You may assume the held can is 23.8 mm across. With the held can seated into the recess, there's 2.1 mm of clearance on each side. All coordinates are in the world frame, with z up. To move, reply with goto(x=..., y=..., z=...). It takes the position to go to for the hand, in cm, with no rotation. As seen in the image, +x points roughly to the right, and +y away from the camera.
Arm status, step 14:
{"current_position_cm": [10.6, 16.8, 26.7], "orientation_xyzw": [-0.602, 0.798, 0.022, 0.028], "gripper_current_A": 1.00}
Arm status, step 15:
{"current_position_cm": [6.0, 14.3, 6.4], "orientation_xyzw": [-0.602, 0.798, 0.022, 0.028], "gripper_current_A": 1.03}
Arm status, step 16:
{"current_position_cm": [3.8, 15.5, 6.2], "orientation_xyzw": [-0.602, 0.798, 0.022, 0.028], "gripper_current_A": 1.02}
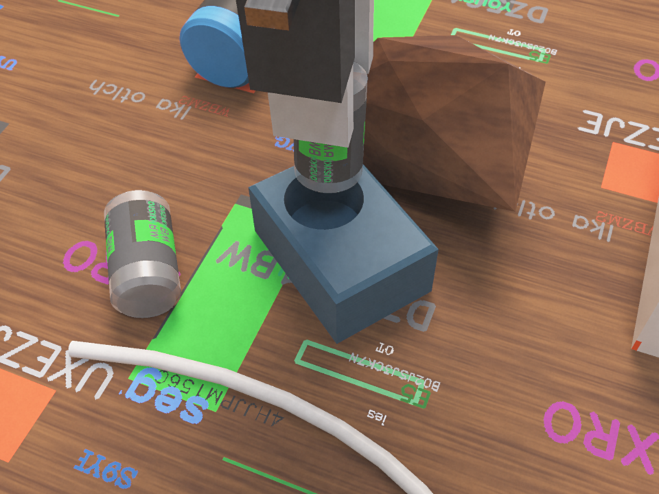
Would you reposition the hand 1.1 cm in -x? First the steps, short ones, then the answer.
Now at [3.8, 15.5, 6.2]
Move by [-1.1, 0.0, 0.0]
x: 3.8 - 1.1 = 2.7
y: 15.5 + 0.0 = 15.5
z: 6.2 + 0.0 = 6.2
So: goto(x=2.7, y=15.5, z=6.2)
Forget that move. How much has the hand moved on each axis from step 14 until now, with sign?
[-6.8, -1.3, -20.5]
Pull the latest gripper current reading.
1.02 A
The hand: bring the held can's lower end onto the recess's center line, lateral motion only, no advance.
goto(x=3.6, y=14.7, z=6.2)
